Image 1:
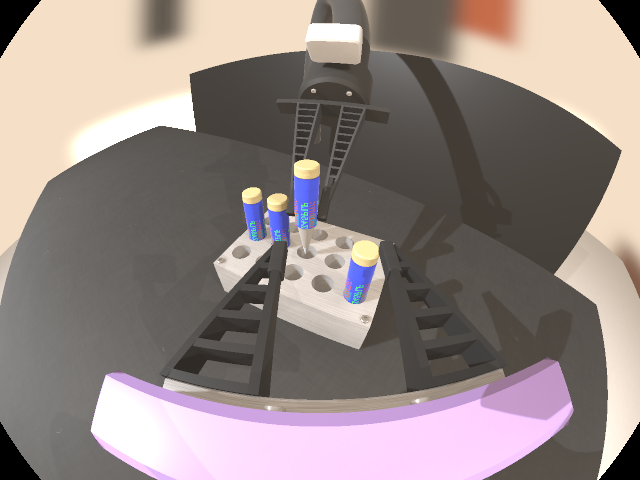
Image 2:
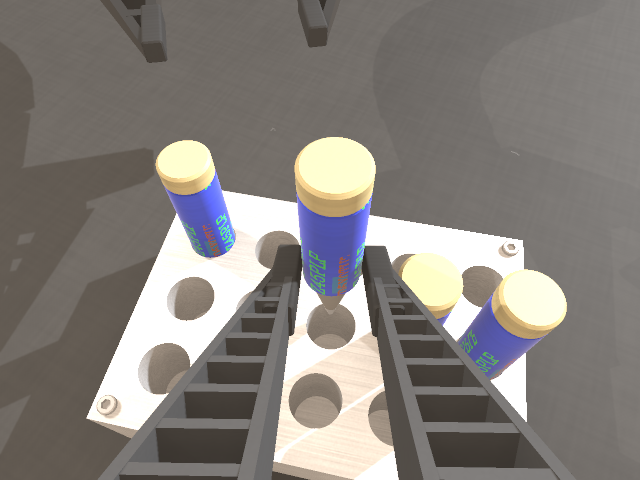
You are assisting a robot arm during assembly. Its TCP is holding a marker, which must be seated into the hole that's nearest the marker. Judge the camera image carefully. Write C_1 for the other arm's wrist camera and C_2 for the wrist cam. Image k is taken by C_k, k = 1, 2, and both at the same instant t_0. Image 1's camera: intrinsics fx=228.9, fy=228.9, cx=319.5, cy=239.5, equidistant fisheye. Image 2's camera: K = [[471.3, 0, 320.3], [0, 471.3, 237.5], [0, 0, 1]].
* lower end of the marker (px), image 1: [305, 253]
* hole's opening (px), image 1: [306, 251]
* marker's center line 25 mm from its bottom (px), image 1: [306, 231]
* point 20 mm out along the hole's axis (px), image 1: [307, 235]
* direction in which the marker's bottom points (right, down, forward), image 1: [-0.05, 0.76, 0.65]
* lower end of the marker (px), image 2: [330, 312]
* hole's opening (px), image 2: [330, 325]
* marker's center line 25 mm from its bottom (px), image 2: [331, 283]
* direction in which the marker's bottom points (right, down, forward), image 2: [0.01, 0.52, 0.85]
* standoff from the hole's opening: 2 mm
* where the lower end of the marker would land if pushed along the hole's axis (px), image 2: [330, 314]
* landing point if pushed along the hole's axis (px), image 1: [305, 254]

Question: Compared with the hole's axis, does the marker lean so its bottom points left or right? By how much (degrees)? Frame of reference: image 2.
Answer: 0.0°

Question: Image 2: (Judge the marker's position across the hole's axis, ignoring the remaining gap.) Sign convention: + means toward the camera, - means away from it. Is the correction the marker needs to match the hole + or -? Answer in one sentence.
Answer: The correction is +.

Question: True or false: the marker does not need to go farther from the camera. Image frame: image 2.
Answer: True

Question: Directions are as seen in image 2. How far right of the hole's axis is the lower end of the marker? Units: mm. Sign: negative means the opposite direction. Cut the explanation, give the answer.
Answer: 0

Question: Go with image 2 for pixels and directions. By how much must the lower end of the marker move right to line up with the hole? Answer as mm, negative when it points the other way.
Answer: 0
